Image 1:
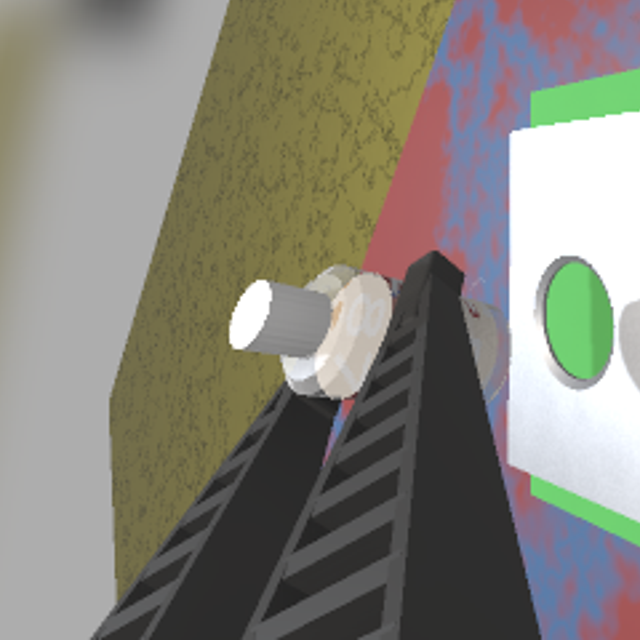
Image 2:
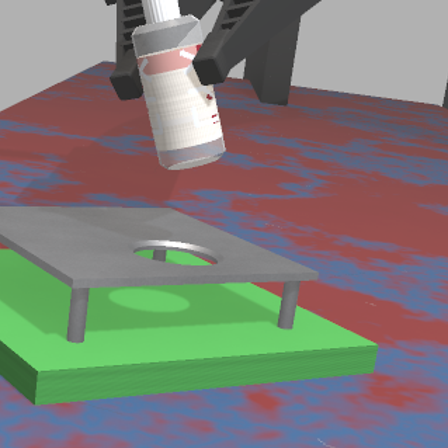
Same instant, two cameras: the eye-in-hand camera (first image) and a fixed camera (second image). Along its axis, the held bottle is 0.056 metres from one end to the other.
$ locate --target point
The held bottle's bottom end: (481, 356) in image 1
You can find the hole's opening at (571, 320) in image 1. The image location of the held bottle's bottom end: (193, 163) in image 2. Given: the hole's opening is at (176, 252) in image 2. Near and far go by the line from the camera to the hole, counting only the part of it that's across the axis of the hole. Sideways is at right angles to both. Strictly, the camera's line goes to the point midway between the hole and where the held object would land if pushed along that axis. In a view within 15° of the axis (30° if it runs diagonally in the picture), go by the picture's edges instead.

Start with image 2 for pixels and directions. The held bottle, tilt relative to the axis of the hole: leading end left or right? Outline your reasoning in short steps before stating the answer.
Leading end at (193, 163)
30 mm back along its center line: (173, 66)
If it were straight, that would be at (206, 64)
The difference has a component of 33.0 px left
At about 3.29 px/mm, that's 33.0 / 3.29 = 10.0 mm
Its back end leans asin(10.0 / 30) = 19° that way, so its leading end points right
Answer: Right

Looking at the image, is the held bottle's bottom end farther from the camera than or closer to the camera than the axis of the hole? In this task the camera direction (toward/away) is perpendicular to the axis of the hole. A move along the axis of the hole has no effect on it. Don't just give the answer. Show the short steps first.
Image 2: leading end at (193, 163), hole at (176, 252)
Image 1: leading end at (481, 356), hole at (571, 320)
Let g be the gap along the axis, d the offset away from image 2's camera, and s the offset to the right in image 2
s ≈ 1.9 mm
In image 2 it looks 28.3 mm out along the axis: 0.98 g + 0.22 d = 28.3
In image 1 it looks 3.9 mm across the axis (down is positive): 0.71 d + 0.71 s = 3.9
Solving: g = 28.1 mm, d = 3.6 mm
Answer: Farther
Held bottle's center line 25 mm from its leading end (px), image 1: (394, 340)
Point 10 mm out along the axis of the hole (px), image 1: (540, 325)
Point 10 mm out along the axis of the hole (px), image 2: (180, 221)
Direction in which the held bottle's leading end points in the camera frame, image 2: [0.21, 0.93, 0.29]
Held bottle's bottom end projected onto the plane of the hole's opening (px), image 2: (182, 250)
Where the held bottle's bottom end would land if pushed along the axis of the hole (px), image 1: (577, 336)

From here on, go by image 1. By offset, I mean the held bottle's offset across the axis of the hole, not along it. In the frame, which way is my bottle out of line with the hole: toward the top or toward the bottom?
bottom

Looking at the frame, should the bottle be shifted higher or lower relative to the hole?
Higher
